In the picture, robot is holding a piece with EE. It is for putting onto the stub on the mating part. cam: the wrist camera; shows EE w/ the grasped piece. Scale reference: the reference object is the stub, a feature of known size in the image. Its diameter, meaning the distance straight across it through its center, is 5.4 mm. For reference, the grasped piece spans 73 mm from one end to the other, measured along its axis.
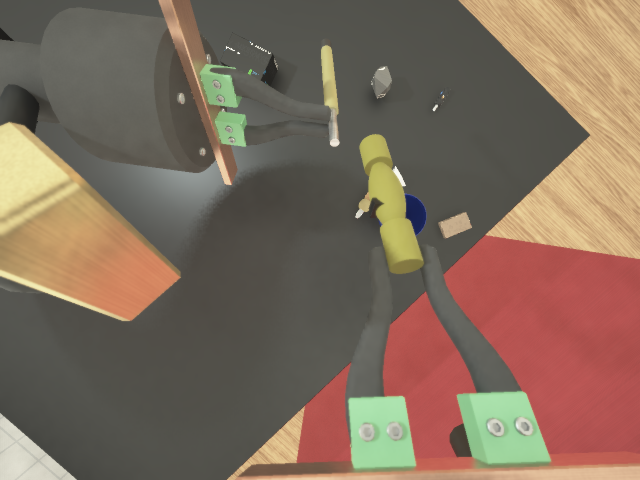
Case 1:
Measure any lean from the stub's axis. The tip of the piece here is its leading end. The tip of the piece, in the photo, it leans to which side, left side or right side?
left
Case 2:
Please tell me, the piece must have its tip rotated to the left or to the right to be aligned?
To the right.
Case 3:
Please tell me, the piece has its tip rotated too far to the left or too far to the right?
Too far to the left.
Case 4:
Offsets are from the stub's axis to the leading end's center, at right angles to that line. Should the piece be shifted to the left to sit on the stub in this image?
Yes
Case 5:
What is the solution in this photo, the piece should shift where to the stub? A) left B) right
A
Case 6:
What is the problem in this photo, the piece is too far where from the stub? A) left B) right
B
